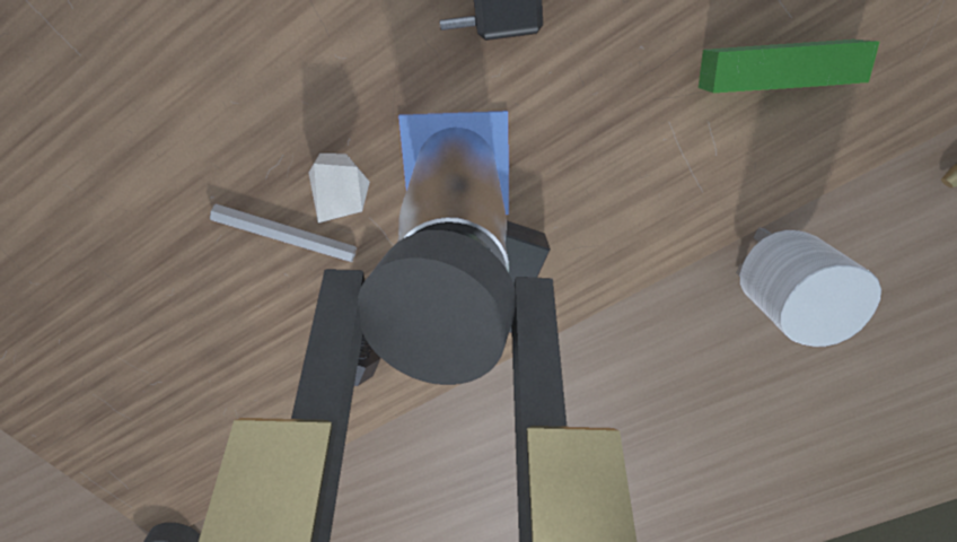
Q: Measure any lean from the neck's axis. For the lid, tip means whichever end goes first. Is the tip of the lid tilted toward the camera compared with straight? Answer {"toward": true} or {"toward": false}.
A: {"toward": true}
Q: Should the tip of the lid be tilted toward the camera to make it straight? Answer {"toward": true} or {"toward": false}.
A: {"toward": false}
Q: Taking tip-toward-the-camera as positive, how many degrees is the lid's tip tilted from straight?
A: 6 degrees
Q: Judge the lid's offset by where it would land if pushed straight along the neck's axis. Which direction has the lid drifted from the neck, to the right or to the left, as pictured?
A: It has drifted to the left.
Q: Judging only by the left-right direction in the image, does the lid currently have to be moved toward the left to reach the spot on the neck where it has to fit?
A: No
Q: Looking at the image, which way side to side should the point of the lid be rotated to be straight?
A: Left
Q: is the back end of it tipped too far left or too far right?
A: left
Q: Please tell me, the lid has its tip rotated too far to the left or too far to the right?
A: Too far to the right.
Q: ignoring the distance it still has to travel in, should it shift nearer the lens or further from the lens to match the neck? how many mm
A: further from the lens, 1 mm
